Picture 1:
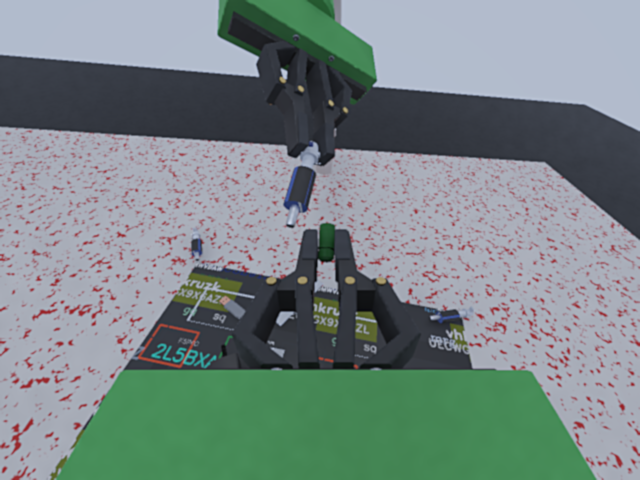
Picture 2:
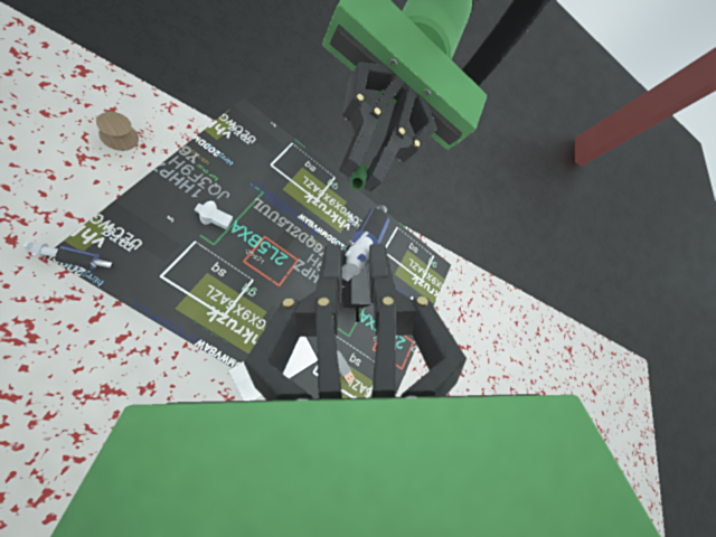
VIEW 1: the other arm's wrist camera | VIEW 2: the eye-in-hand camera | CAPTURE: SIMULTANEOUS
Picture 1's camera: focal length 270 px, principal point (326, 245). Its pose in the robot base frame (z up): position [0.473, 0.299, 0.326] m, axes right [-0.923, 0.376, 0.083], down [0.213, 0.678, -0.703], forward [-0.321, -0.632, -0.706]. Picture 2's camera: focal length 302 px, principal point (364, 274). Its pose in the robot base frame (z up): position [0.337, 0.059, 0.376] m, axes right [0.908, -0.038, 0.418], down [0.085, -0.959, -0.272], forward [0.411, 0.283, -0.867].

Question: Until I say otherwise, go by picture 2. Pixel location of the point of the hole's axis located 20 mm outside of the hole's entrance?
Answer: (353, 196)
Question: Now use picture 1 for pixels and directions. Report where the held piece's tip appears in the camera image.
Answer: (290, 226)
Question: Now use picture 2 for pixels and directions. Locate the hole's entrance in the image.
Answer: (357, 183)
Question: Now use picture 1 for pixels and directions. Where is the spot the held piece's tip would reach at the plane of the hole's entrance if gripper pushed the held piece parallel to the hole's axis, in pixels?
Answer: (289, 227)
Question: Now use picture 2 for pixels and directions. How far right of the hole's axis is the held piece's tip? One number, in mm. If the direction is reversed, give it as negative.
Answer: +21
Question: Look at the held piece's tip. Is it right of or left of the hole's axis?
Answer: right
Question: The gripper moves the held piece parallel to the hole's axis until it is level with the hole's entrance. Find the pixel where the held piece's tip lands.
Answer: (382, 208)
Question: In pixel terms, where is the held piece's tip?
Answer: (382, 208)
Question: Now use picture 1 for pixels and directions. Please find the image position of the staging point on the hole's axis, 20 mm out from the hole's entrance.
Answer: (328, 198)
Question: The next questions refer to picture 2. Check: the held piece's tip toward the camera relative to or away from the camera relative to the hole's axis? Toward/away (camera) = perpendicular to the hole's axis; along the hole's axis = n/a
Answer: away
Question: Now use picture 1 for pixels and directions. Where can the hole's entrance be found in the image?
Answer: (327, 225)
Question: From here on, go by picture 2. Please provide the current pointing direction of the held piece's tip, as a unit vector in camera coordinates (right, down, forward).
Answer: [0.27, -0.62, 0.74]
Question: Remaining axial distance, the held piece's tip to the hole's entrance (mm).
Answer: 1 mm
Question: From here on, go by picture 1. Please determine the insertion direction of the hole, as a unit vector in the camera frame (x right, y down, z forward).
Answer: [-0.05, 0.94, -0.33]
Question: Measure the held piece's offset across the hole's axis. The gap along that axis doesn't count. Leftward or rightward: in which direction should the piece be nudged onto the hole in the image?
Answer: Rightward
